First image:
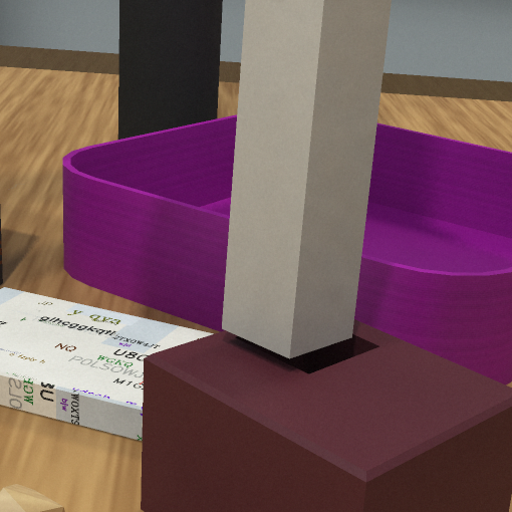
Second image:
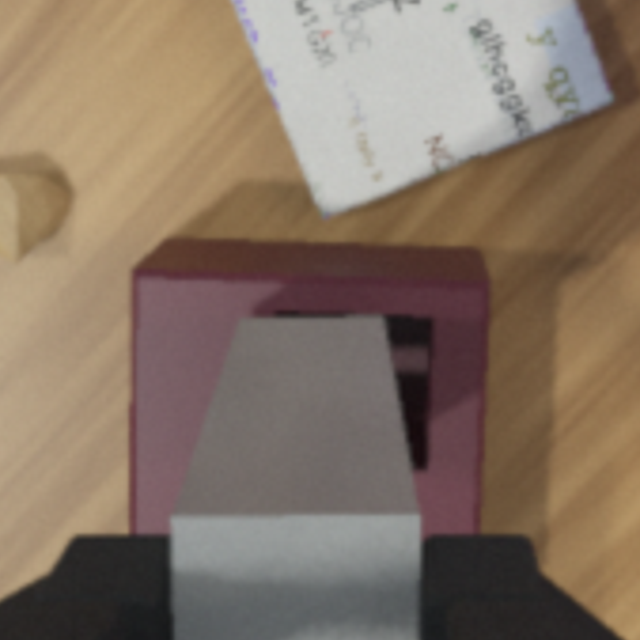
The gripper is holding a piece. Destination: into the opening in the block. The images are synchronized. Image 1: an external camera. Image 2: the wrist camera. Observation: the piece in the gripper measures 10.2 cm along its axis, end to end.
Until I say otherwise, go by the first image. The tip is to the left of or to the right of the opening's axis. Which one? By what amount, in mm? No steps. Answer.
4.5 mm left
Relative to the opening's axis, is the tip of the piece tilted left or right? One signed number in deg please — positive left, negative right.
1
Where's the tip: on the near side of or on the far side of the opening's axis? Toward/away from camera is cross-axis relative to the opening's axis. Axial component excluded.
Near side
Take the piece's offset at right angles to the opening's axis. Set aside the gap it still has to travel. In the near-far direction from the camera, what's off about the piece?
It's too near the camera.
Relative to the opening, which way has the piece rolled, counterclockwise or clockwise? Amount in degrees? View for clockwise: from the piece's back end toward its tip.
2° counterclockwise
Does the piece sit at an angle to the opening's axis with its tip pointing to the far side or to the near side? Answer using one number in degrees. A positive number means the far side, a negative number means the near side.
-2
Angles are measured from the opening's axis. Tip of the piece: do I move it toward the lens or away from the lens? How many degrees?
Away from the lens, 2°
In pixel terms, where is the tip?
(287, 333)
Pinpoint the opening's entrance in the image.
(307, 341)
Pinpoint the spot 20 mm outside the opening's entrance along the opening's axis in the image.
(315, 255)
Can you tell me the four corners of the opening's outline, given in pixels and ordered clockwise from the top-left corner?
(234, 337), (306, 313), (380, 346), (308, 374)
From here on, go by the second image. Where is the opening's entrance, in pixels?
(351, 391)
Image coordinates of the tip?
(312, 387)
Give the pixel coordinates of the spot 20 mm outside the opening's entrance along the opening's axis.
(346, 424)
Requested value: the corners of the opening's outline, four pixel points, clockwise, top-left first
(273, 310), (434, 315), (428, 471), (270, 466)
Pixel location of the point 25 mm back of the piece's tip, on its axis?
(309, 426)
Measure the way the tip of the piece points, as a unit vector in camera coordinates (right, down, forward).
[-0.04, -0.15, 0.99]
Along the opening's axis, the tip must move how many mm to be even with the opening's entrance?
3.1 mm
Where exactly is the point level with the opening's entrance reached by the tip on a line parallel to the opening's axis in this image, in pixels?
(313, 382)
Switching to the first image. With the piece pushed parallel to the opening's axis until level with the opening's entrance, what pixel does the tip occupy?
(286, 346)
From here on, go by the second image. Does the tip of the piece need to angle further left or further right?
Further right
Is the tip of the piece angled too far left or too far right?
Too far left
